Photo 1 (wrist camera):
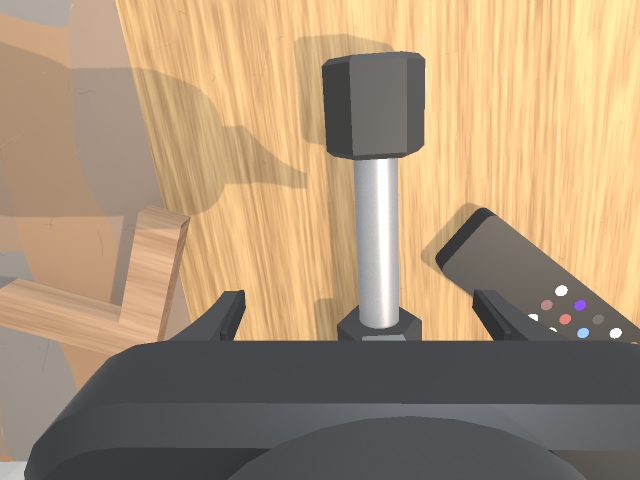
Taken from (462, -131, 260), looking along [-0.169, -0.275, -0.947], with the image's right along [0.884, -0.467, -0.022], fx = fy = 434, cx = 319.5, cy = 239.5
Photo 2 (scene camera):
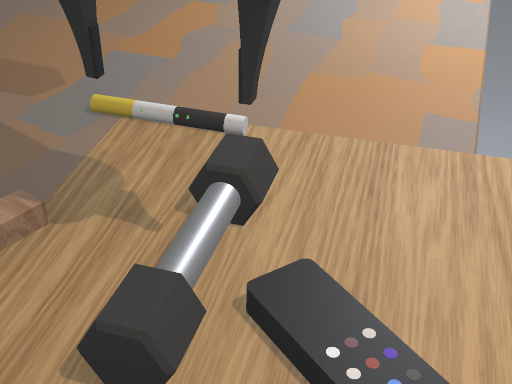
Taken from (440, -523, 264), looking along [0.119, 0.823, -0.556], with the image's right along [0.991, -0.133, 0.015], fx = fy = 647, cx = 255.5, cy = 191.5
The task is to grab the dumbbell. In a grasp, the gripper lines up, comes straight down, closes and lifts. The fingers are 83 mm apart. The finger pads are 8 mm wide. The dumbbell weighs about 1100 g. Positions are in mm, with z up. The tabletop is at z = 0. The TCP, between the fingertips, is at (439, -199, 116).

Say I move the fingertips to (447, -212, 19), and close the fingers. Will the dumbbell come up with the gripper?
Yes
